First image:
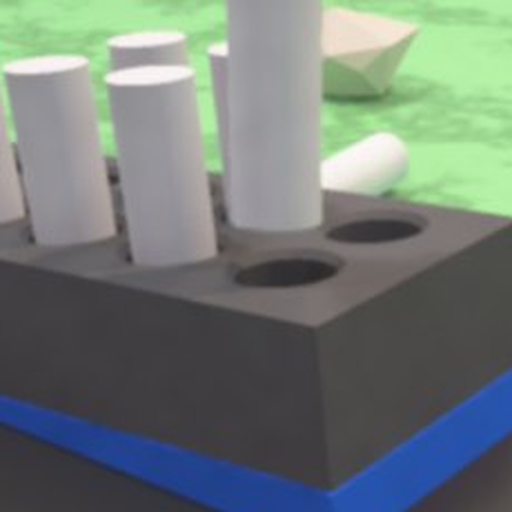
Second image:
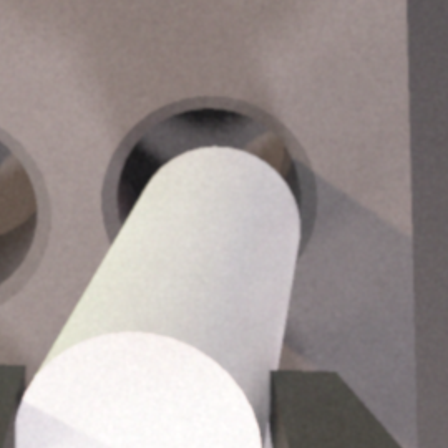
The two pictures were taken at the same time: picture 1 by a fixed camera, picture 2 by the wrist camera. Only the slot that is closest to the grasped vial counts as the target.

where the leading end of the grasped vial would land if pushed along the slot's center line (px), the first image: [280, 268]
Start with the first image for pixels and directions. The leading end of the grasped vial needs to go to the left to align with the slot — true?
no
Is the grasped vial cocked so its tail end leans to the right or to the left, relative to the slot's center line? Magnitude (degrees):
5° right
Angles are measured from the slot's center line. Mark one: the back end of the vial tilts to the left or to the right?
right
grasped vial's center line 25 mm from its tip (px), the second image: [196, 286]
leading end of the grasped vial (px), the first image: [276, 225]
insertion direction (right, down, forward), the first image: [0.05, 0.86, 0.50]
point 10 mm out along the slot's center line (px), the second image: [211, 223]
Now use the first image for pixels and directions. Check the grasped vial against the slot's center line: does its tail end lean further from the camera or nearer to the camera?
further
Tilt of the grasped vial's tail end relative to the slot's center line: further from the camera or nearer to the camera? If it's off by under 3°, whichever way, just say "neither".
further
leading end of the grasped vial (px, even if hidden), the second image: [218, 224]
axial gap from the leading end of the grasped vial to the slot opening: 9 mm
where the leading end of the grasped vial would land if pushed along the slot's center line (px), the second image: [216, 205]
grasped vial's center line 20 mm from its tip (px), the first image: [275, 128]
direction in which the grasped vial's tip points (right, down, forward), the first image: [-0.03, 0.91, 0.42]
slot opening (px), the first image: [284, 267]
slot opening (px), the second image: [209, 202]
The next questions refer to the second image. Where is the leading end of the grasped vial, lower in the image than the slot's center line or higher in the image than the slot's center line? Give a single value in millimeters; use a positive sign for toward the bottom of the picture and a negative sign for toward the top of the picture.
0
